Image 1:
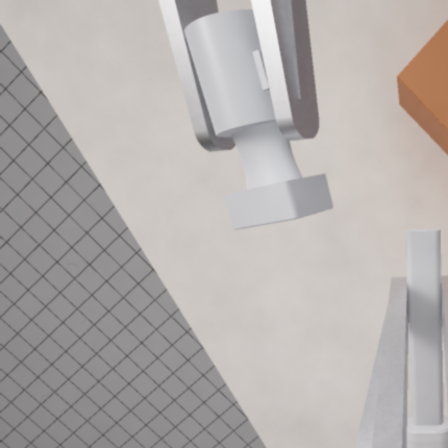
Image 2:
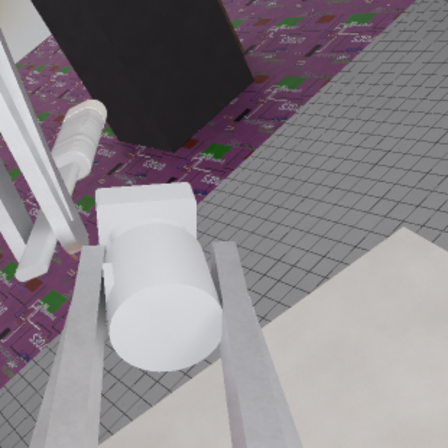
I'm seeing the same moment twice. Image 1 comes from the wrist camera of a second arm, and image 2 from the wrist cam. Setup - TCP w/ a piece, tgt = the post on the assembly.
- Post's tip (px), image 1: (422, 230)
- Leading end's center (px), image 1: (284, 219)
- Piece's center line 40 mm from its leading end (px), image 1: (233, 37)
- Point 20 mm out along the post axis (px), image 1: (420, 145)
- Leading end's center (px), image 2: (144, 216)
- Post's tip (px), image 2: (31, 272)
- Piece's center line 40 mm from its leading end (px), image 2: (166, 321)
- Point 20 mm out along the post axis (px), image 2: (13, 323)
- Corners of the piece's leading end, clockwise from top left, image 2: (94, 188), (190, 181), (190, 242), (99, 249)
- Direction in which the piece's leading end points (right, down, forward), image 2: [-0.11, -0.57, 0.81]
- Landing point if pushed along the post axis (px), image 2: (145, 206)
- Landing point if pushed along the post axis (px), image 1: (286, 236)

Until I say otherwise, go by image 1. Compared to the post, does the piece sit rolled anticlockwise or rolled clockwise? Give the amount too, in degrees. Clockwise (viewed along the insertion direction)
Clockwise, 25°

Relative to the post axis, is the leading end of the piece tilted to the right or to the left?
Right

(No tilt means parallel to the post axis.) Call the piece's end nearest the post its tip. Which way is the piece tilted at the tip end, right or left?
Right

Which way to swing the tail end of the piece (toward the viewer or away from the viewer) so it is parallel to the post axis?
Toward

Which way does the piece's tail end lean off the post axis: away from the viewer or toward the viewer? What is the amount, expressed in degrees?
Away, 3°

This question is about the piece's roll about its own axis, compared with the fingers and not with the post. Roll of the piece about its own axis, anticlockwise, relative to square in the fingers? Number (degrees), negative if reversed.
0
